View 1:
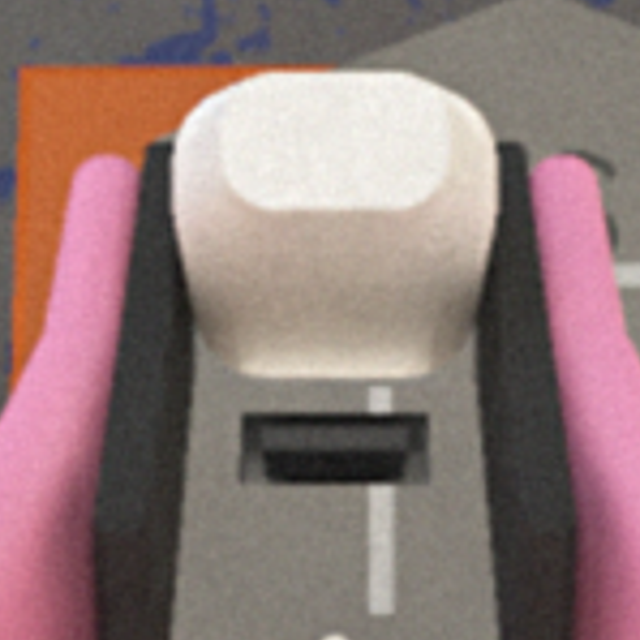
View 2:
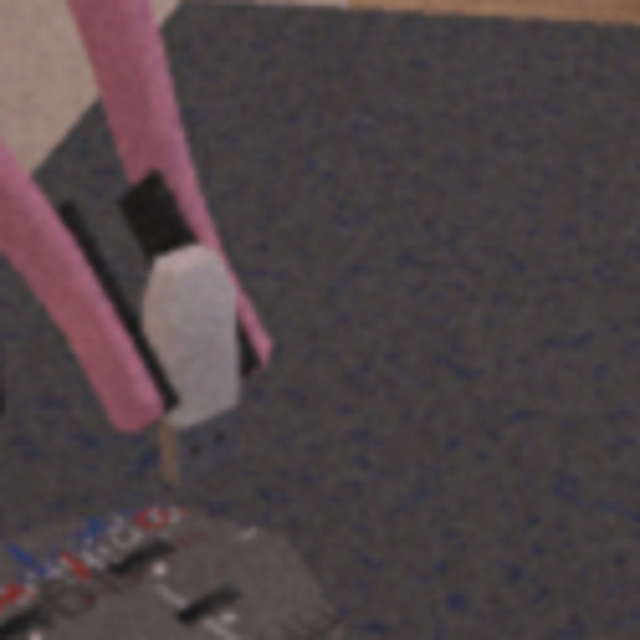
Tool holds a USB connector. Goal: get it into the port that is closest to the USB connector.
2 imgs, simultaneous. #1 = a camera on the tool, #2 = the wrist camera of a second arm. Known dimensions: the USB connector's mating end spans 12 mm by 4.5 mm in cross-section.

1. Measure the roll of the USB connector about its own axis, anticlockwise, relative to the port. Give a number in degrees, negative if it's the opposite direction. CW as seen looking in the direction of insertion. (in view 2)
0.0
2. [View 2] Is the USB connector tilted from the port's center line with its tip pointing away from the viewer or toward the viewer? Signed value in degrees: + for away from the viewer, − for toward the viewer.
0.0
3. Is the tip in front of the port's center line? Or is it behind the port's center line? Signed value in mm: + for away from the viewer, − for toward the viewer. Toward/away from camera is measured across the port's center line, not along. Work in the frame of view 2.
0.0
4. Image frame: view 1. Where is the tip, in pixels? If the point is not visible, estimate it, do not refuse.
(335, 347)
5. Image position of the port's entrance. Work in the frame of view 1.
(335, 448)
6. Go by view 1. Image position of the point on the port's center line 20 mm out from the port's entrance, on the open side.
(335, 381)
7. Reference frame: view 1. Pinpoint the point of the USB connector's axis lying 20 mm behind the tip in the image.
(335, 251)
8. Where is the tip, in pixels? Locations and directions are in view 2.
(199, 468)
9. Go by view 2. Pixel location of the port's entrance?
(208, 604)
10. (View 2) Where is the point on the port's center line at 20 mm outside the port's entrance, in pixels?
(202, 510)
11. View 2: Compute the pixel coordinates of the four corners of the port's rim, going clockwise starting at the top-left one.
(171, 615), (226, 582), (245, 595), (189, 628)
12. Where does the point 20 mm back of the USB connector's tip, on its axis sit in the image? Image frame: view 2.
(193, 361)
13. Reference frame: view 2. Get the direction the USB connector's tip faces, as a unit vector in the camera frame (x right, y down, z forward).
[-0.02, 0.85, 0.52]
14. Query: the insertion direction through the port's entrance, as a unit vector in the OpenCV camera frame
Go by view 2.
[-0.02, 0.85, 0.52]
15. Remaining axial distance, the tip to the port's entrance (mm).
28.4 mm
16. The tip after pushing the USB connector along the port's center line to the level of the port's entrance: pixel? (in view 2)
(208, 604)
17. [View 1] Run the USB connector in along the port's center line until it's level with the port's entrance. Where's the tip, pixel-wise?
(335, 448)
